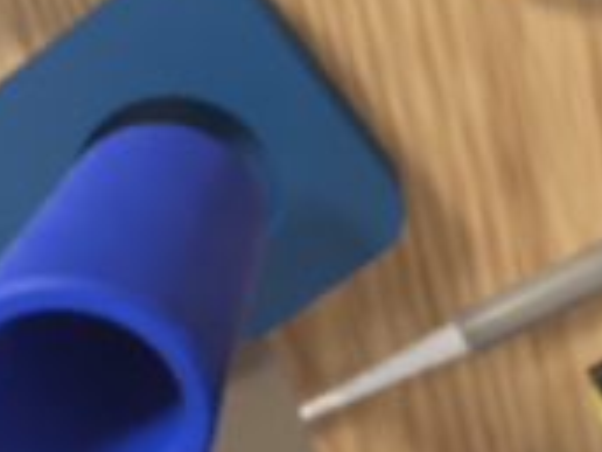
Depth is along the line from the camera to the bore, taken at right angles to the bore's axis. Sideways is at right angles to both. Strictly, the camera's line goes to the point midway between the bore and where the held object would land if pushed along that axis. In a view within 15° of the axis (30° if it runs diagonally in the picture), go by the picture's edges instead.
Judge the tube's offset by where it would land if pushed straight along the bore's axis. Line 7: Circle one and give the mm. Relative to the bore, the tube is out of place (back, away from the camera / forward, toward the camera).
Forward, toward the camera, 2.8 mm
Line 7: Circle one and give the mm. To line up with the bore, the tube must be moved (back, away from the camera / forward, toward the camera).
Back, away from the camera, 2.8 mm
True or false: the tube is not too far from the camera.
True
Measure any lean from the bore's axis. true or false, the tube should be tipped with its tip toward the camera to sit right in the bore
false
